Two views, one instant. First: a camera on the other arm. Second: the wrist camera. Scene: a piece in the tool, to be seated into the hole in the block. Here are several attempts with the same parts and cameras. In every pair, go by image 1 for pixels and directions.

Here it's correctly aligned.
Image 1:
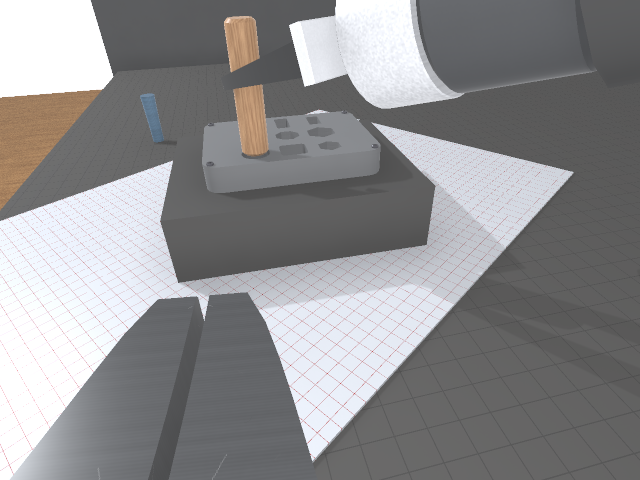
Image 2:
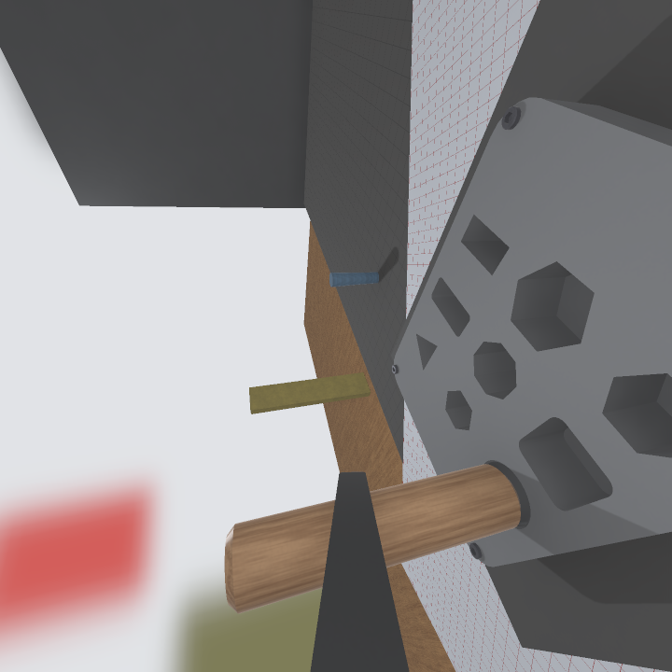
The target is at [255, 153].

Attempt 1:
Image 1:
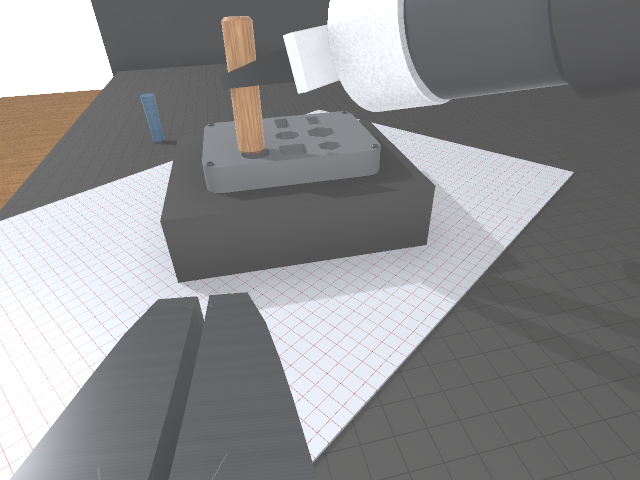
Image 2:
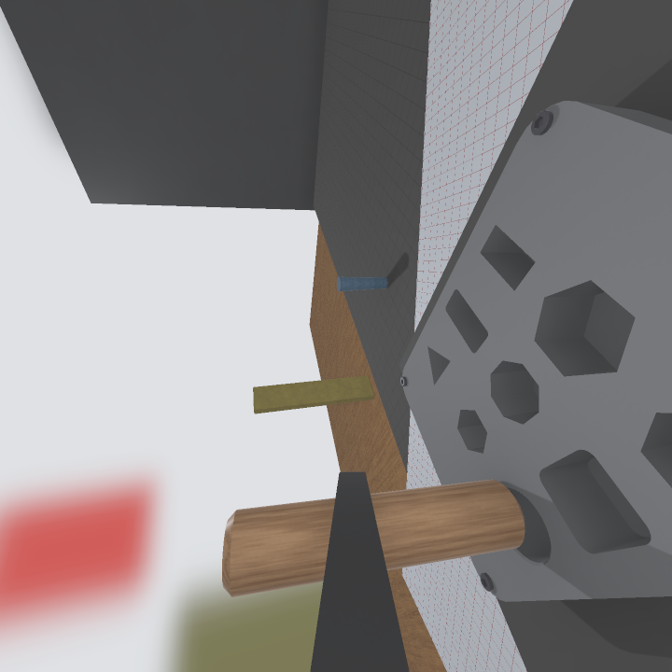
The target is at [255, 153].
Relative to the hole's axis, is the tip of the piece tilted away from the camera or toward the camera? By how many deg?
4° toward

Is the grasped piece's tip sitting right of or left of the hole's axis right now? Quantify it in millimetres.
2 mm left

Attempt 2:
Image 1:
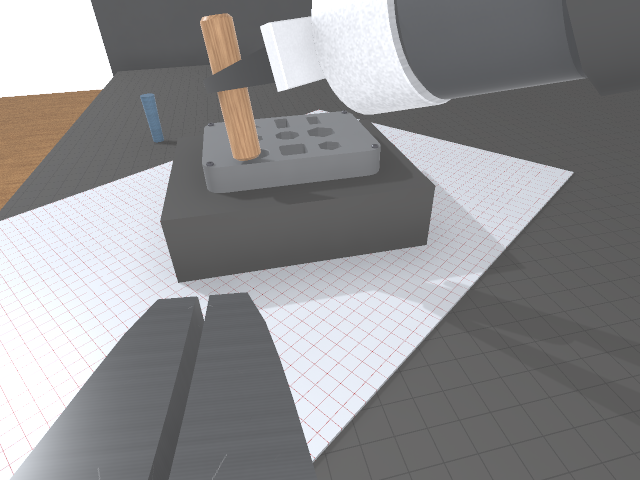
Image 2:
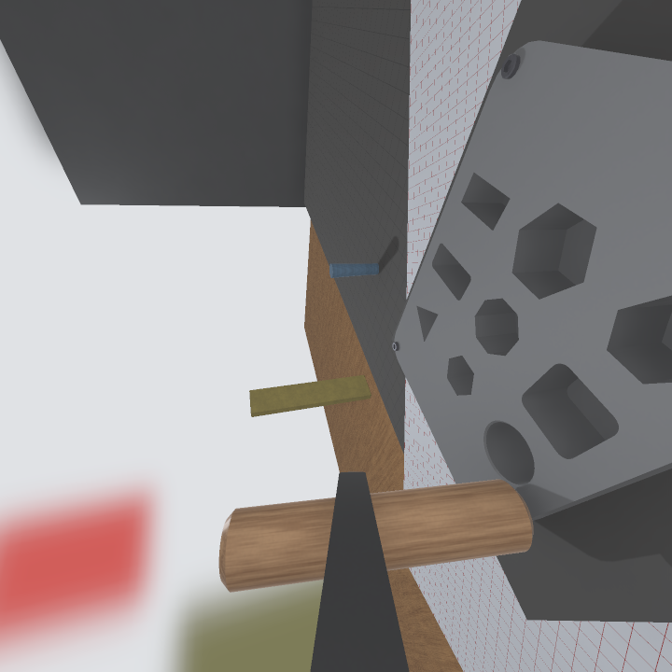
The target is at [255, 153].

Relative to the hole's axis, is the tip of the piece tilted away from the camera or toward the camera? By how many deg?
7° toward

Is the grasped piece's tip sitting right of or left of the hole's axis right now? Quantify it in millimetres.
6 mm left

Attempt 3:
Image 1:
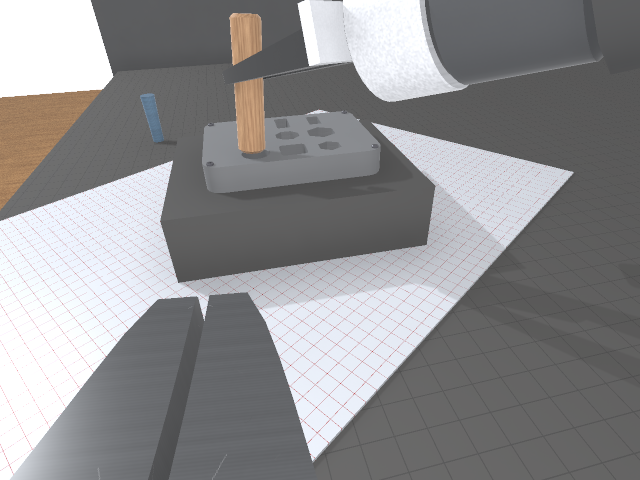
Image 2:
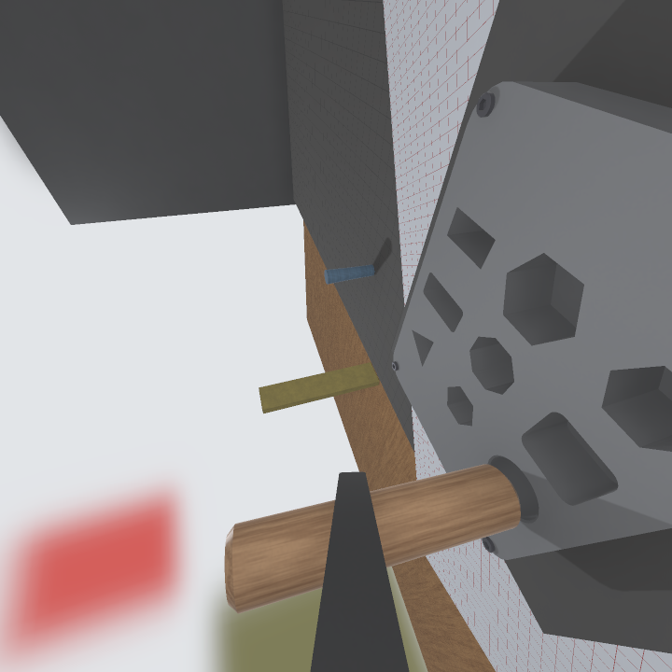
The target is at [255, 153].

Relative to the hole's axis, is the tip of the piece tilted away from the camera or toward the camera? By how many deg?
4° toward

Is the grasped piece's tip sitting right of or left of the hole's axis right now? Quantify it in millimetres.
2 mm left
